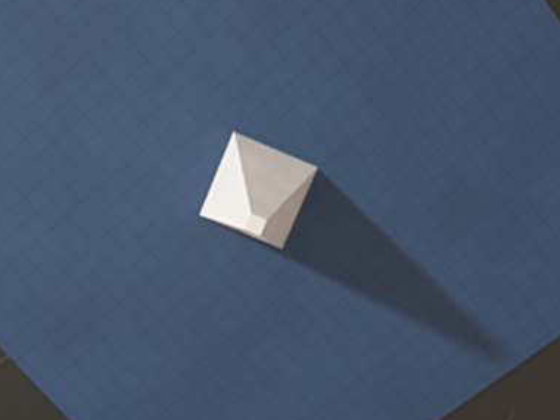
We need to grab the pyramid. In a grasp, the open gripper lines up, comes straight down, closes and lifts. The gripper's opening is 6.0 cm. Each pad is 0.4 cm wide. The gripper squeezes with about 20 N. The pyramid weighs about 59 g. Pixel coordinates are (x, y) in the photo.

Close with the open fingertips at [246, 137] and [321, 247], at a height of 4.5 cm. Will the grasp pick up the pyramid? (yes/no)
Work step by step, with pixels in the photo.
Way in: clear.
The fingers overlap it by 1.3 cm from their tips.
They meet a corner or a slope.
That's too steep for friction to hold.
Answer: no
